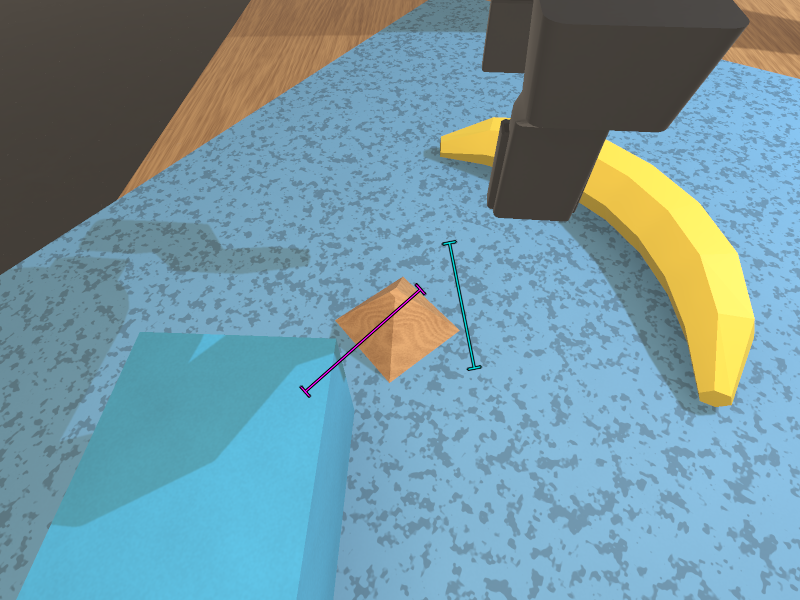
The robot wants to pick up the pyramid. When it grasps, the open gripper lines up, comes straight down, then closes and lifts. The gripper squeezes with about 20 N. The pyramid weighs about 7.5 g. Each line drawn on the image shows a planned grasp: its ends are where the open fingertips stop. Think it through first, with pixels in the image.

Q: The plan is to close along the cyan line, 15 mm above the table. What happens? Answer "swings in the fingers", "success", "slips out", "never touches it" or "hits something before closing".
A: Open fingertips: (449, 242) and (474, 368)
Way in: clear.
Between the pads: nothing. They close 6 mm to the side of it.
Answer: never touches it
